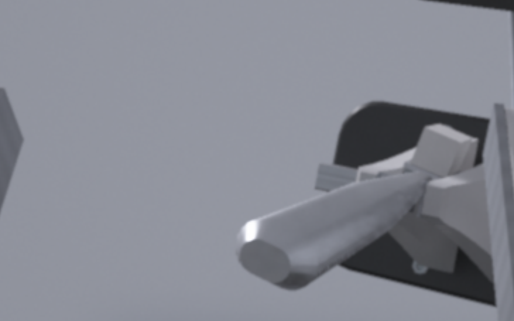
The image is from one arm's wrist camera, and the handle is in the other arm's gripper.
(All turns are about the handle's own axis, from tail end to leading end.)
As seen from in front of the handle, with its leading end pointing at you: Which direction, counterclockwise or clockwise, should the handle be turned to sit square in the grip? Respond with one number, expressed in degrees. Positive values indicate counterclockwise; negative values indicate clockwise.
14.1
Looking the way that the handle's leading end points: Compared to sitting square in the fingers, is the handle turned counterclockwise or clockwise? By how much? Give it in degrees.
Counterclockwise, 14.1 deg
